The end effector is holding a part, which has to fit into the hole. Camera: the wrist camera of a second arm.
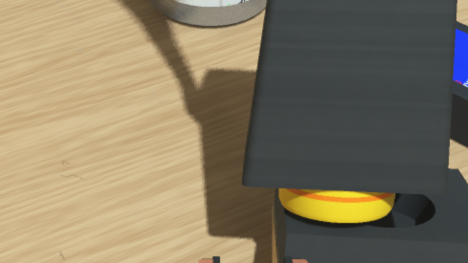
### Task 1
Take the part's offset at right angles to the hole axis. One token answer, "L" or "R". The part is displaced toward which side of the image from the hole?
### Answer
L
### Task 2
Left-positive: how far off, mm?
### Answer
11.0 mm
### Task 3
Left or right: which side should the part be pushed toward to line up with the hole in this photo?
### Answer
right
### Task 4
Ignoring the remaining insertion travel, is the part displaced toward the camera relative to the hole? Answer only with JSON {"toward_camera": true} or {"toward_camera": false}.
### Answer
{"toward_camera": true}
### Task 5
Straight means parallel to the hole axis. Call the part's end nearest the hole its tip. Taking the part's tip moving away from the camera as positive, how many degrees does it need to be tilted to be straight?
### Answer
6°
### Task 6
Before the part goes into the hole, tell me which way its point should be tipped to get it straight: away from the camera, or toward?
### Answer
Away
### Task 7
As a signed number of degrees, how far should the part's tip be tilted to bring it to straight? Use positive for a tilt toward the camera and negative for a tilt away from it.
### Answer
-6°
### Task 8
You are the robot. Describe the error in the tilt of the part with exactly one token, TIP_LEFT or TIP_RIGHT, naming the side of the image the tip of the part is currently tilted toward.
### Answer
TIP_RIGHT
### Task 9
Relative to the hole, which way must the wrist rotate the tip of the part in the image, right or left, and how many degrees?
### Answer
Left, 2 degrees
